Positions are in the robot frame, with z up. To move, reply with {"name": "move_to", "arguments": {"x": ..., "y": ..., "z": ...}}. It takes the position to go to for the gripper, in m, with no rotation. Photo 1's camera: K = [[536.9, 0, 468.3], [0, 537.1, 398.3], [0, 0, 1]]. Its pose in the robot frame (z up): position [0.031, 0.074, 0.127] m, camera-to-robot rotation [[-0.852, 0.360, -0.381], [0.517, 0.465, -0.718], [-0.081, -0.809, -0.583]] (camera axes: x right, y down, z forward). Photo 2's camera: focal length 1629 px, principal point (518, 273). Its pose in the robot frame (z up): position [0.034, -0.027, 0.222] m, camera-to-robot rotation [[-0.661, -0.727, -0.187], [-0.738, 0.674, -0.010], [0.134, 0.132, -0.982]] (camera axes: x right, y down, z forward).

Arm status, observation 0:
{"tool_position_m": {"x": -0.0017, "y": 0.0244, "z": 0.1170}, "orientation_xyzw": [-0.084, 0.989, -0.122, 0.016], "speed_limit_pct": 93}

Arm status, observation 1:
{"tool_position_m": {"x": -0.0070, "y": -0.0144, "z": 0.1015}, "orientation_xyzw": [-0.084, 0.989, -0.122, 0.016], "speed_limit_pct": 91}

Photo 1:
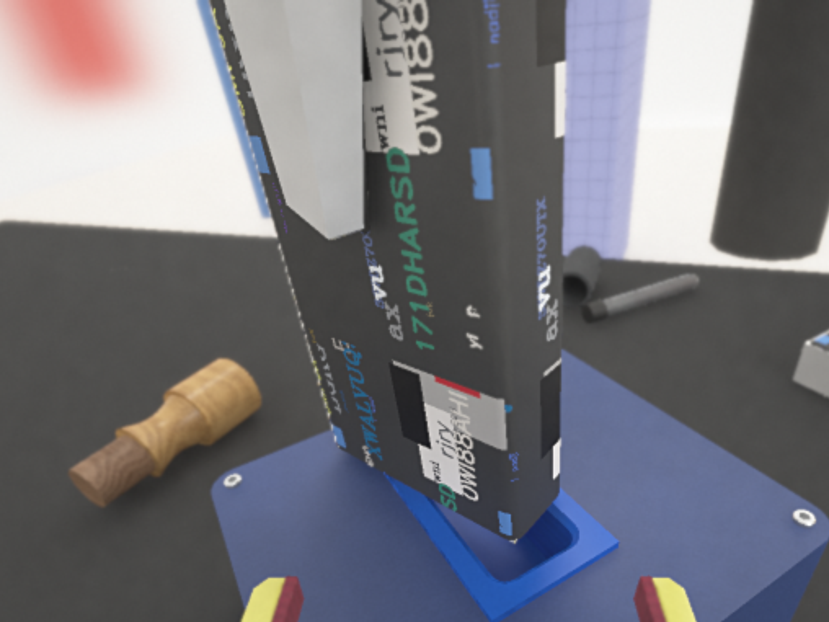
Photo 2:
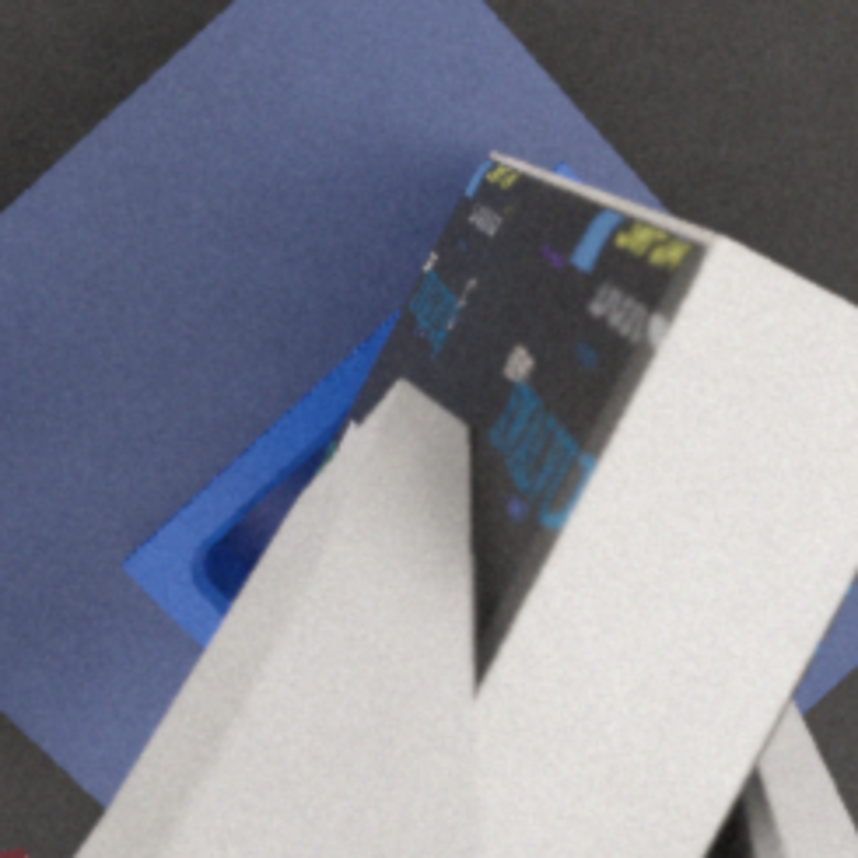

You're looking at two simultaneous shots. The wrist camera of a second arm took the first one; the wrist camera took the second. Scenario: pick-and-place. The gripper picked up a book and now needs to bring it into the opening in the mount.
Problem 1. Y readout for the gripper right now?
-0.0144

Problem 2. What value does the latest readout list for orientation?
[-0.084, 0.989, -0.122, 0.016]

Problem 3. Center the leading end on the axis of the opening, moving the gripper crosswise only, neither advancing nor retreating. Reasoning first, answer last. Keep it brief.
Now at {"x": -0.0070, "y": -0.0144, "z": 0.1015}
Move by {"x": -0.0042, "y": 0.0051, "z": 0.0000}
x: -0.0070 - 0.0042 = -0.0112
y: -0.0144 + 0.0051 = -0.0093
z: 0.1015 + 0.0000 = 0.1015
Answer: {"name": "move_to", "arguments": {"x": -0.0112, "y": -0.0093, "z": 0.1015}}
